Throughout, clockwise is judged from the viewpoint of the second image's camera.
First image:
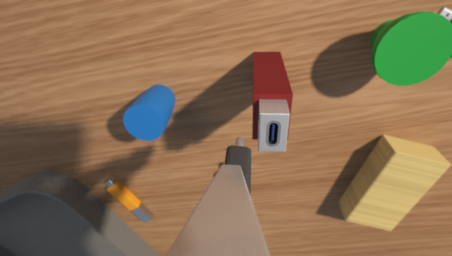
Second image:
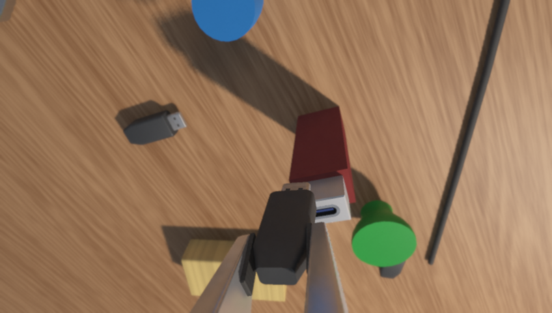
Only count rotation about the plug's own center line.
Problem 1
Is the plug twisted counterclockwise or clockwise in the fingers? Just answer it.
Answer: Clockwise
